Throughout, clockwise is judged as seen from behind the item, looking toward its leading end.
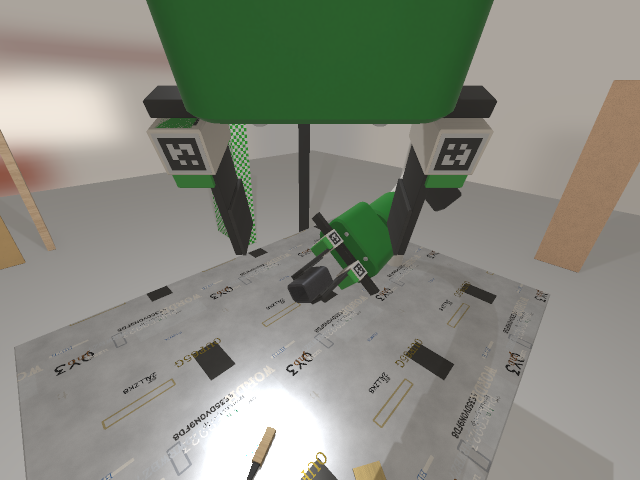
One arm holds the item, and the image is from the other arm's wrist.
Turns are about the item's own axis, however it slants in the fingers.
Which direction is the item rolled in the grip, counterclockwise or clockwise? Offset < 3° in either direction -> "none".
Counterclockwise
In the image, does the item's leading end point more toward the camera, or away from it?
Toward
